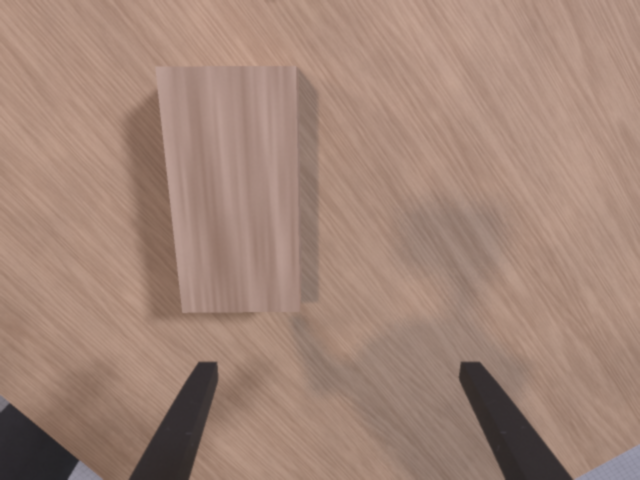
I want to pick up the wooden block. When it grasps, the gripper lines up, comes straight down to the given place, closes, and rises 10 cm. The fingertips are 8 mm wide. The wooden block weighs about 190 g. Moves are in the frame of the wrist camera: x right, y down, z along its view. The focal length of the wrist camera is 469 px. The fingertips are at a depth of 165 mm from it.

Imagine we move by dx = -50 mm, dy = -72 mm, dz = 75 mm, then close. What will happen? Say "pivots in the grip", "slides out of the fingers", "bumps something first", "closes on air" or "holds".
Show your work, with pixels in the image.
Open fingertips: (152, 186) and (319, 187)
Their height above the table: 23 mm
Way in: clear.
The fingers overlap it by 21 mm from their tips.
Width at the pads: 59 mm
Once gripped, the pads press on it head-on.
Weight: about 190 g
Center of mass: (240, 189), 1 mm horizontally from the middle of where it's gripped
The pads can hold that.
Answer: holds

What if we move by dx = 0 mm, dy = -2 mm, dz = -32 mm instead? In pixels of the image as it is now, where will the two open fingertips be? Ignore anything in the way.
(193, 395) and (493, 394)

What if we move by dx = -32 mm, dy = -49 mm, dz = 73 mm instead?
(185, 232) and (353, 233)

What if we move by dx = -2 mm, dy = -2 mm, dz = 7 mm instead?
(217, 358) and (449, 358)

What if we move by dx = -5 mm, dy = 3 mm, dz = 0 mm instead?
(204, 378) and (446, 377)

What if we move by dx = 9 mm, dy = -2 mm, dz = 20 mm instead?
(253, 349) and (468, 349)

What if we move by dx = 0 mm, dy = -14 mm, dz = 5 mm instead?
(221, 327) and (455, 327)

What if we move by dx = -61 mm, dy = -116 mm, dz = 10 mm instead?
(58, 50) and (287, 52)
